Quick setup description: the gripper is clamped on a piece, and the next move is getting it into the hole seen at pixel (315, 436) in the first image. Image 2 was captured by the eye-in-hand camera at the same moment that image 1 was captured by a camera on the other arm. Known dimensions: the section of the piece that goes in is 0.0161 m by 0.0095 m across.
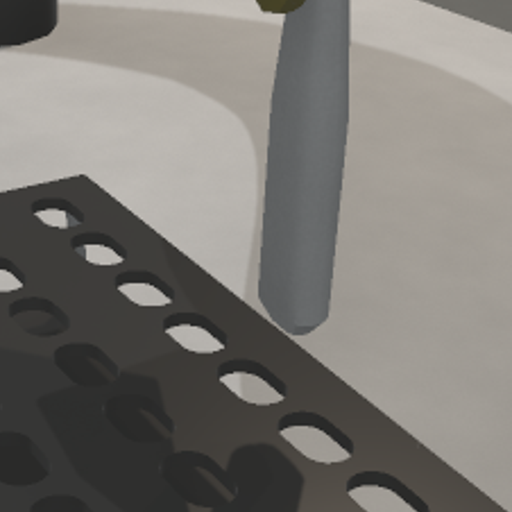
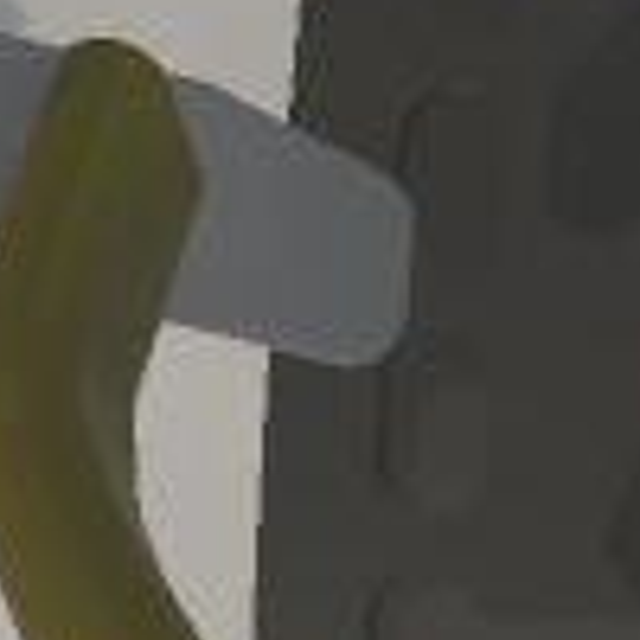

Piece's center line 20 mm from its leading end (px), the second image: (290, 242)
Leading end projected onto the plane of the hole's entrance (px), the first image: (284, 409)
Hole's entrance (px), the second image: (450, 179)
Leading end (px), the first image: (291, 322)
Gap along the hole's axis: 20.2 mm
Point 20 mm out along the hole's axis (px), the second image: (380, 150)
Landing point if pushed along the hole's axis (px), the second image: (441, 292)
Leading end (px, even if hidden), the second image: (370, 273)

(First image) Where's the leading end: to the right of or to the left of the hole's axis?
Left

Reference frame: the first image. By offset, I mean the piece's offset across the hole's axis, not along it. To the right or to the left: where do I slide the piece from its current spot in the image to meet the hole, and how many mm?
To the right, 6.4 mm

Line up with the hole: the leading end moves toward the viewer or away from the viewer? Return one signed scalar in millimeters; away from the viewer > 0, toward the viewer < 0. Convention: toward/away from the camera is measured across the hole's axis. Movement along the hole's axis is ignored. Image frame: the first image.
-8.0

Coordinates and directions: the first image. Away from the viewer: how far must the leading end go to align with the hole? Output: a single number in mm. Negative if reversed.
-8.0
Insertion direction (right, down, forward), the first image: [-0.04, 0.86, 0.50]
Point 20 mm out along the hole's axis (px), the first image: (323, 347)

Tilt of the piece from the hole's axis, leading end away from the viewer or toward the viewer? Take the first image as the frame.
Away

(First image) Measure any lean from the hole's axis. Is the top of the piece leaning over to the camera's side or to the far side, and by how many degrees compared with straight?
To the camera's side, 2 degrees.
